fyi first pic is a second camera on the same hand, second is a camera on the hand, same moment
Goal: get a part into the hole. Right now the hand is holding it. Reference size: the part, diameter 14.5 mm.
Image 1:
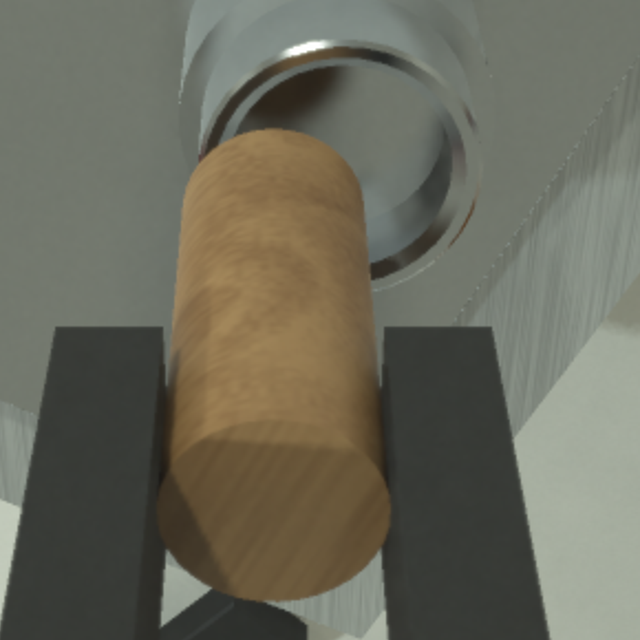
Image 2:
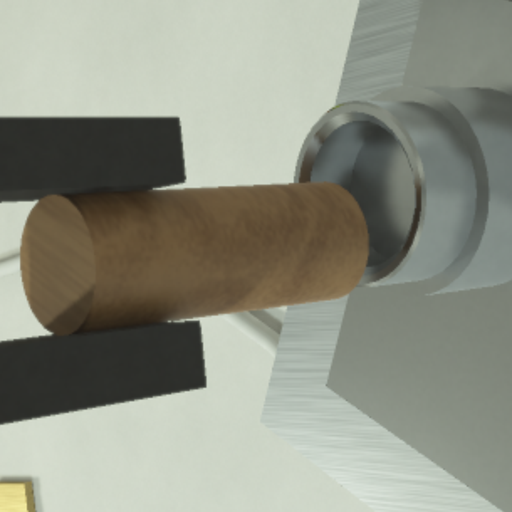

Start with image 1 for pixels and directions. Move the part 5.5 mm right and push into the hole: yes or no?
Yes. It's already straight, so go ahead.
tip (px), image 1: [273, 212]
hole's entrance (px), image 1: [340, 176]
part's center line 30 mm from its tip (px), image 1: [273, 435]
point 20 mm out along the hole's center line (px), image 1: [348, 306]
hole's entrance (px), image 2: [354, 194]
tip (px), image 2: [326, 240]
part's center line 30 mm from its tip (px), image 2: [123, 259]
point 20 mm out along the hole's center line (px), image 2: [231, 201]
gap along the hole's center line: 5.7 mm
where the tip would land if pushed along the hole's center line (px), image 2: [359, 237]
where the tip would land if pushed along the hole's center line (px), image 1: [273, 178]
